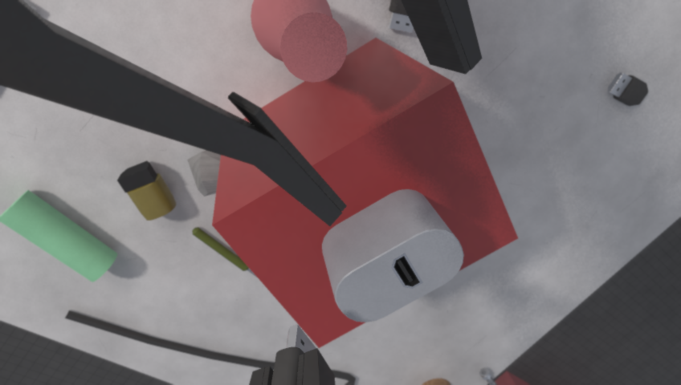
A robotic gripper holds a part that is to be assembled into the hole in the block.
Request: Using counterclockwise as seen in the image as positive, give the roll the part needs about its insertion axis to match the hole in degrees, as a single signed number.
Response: 3.8
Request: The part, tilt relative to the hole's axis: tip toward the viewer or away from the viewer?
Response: Toward
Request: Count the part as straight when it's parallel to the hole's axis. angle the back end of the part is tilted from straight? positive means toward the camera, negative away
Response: -5.4°
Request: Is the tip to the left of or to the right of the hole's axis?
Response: Left
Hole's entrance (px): (405, 272)
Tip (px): (301, 338)
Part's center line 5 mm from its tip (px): (300, 351)
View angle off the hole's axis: 41.8°
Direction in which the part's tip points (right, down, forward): [0.03, -0.58, 0.81]
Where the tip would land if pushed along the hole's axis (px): (295, 299)
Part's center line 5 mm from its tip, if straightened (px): (303, 350)
